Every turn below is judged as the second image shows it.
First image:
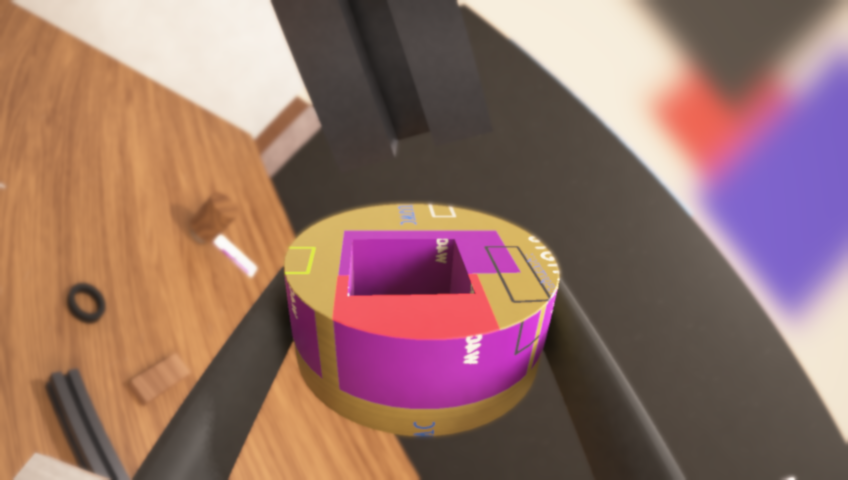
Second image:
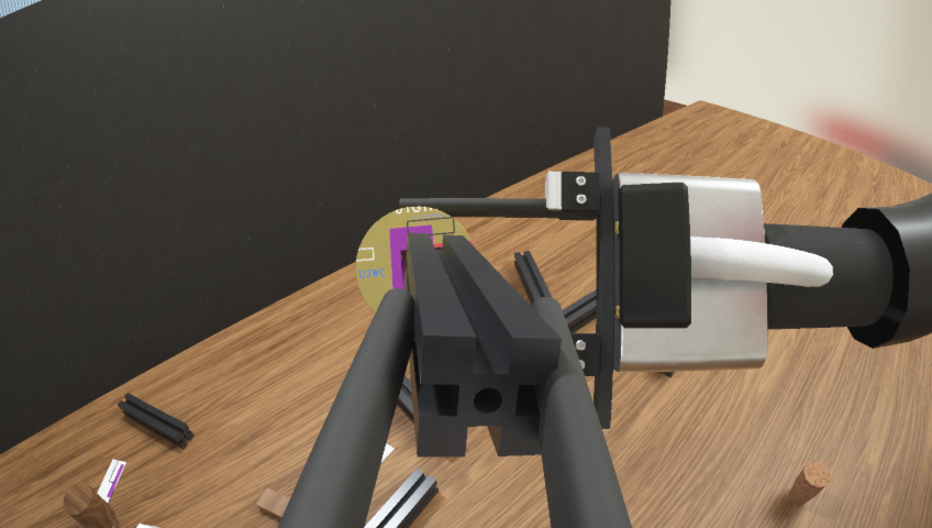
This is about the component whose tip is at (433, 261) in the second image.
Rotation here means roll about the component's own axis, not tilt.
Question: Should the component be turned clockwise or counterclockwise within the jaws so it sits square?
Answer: Counterclockwise
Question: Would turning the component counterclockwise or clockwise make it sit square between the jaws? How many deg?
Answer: 2° counterclockwise
